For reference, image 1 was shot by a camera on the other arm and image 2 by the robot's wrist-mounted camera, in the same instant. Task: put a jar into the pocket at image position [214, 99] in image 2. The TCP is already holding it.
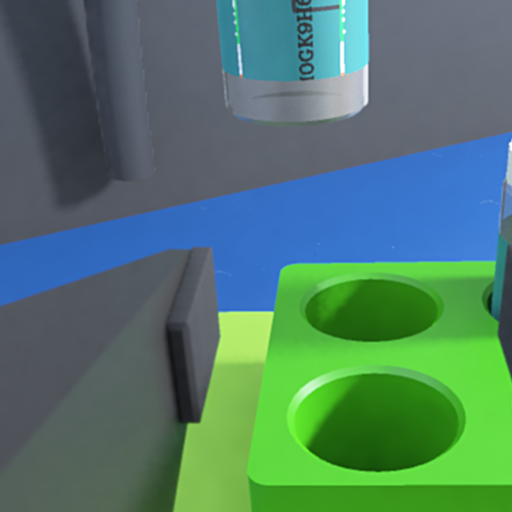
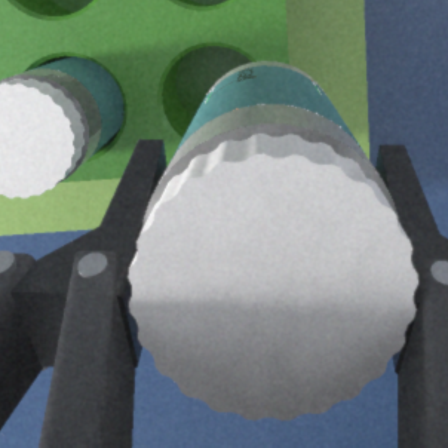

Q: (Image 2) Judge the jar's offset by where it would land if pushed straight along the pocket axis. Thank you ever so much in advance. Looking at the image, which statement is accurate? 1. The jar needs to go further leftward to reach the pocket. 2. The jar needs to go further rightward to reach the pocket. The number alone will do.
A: 1

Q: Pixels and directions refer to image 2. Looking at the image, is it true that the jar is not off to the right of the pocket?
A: No

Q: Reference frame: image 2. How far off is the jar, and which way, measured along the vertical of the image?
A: 4.3 mm toward the top
